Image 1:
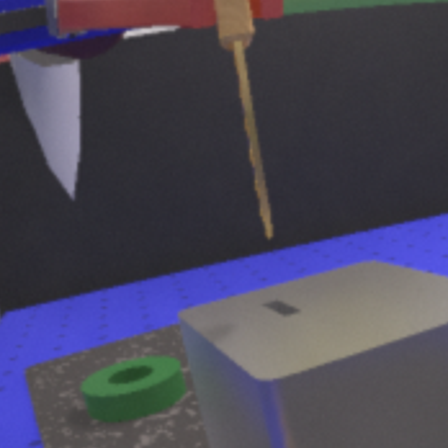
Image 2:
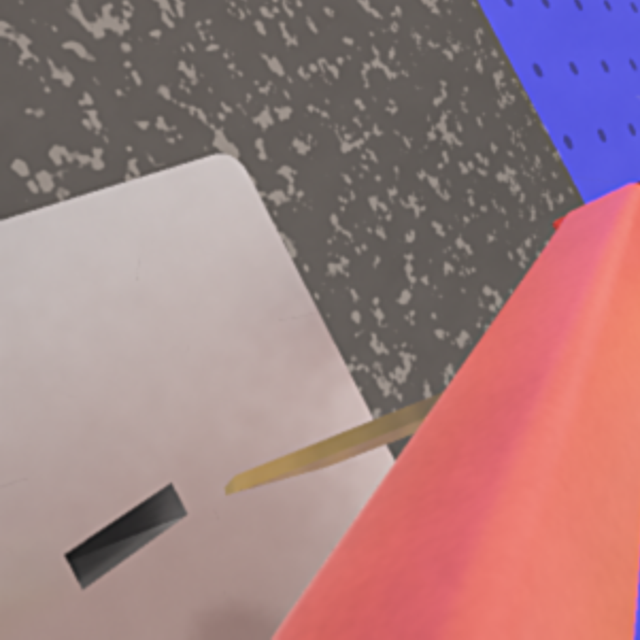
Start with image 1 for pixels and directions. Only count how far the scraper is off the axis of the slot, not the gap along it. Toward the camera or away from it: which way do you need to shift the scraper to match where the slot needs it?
Away
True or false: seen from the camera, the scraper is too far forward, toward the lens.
True
